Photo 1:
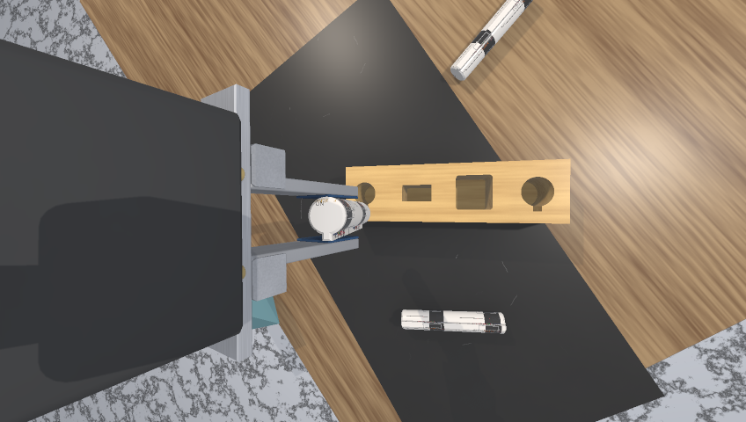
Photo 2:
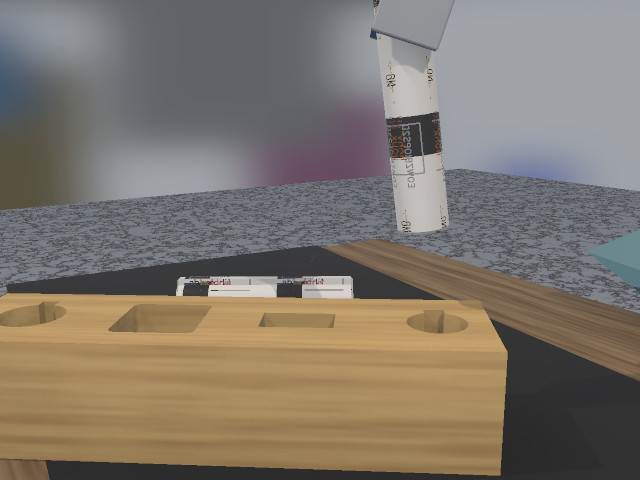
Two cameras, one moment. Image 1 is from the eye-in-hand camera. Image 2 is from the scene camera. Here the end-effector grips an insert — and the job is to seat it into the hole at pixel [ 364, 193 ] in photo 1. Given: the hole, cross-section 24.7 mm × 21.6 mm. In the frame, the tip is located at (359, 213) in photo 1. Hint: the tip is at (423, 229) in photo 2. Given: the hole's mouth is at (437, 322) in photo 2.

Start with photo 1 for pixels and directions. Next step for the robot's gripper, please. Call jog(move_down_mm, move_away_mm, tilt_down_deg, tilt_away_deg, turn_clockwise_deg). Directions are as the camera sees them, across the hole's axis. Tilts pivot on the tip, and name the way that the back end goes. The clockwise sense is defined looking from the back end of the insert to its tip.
jog(-18.0, 5.6, 1, 7, 1)
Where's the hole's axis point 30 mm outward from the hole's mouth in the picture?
(354, 191)
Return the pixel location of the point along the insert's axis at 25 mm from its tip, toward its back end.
(354, 213)
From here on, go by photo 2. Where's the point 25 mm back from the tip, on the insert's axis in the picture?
(416, 162)
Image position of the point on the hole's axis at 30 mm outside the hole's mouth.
(440, 239)
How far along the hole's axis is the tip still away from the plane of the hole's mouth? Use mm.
30 mm
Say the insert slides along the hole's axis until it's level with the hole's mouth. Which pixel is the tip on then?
(421, 306)
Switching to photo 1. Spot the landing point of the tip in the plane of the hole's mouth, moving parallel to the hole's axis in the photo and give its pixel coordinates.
(368, 212)
